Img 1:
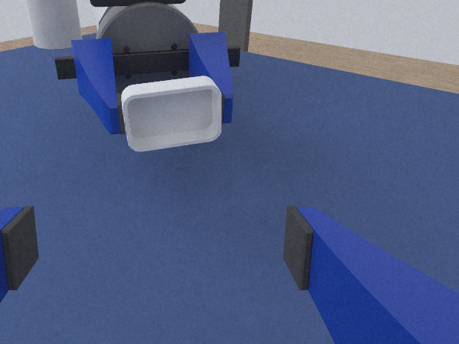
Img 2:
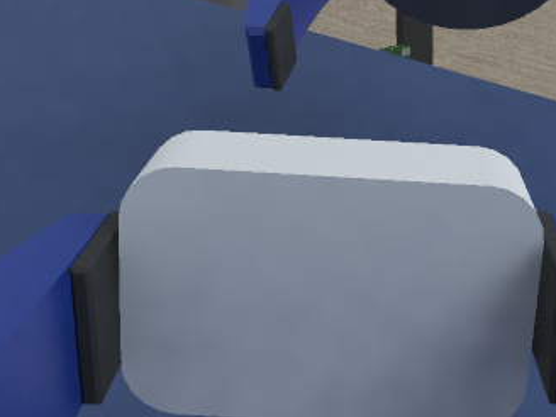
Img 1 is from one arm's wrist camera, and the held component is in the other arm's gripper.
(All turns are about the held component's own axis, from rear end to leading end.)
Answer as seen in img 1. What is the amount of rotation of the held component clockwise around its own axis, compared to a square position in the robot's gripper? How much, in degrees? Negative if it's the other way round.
-3.3

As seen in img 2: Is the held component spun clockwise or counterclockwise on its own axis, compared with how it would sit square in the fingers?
clockwise

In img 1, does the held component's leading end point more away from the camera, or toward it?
toward

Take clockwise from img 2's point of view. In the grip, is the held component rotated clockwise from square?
yes

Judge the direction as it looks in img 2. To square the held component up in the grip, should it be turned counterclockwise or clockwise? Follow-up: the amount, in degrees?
counterclockwise, 3.3°

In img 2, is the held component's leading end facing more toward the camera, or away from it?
away
